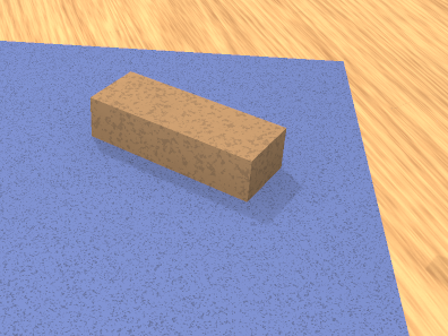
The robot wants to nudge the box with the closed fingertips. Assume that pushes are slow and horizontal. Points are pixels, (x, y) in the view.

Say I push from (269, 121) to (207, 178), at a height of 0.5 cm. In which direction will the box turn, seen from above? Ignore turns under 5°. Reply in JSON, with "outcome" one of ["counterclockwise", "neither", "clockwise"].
{"outcome": "clockwise"}
